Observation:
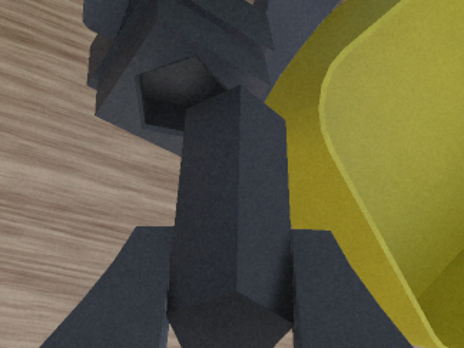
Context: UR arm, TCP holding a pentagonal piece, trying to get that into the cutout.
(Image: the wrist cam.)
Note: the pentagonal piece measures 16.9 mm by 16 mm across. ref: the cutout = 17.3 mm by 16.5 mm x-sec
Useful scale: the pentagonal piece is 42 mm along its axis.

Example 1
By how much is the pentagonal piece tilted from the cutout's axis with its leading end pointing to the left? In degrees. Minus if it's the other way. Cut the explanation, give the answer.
-6

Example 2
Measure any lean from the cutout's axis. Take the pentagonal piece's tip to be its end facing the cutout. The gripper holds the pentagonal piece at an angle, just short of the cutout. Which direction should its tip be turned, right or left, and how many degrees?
Left, 6 degrees

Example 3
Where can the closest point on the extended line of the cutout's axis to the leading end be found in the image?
(184, 143)

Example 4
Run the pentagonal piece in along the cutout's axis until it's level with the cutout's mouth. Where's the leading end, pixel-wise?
(228, 86)

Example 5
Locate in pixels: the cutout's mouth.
(181, 101)

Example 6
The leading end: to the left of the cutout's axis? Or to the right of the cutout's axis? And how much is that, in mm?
Right, 8.8 mm

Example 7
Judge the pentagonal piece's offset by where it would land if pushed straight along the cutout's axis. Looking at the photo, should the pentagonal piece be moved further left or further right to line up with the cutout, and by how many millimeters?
Further left, 8.8 mm

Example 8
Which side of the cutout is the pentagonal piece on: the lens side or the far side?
the lens side

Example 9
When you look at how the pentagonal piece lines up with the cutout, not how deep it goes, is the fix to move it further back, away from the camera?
Yes

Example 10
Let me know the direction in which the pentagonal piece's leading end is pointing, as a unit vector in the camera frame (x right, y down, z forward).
[0.02, -0.78, 0.62]

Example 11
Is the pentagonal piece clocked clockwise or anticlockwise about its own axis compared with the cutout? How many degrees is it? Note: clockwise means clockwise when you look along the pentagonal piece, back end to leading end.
Anticlockwise, 11°

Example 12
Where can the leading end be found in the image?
(234, 127)
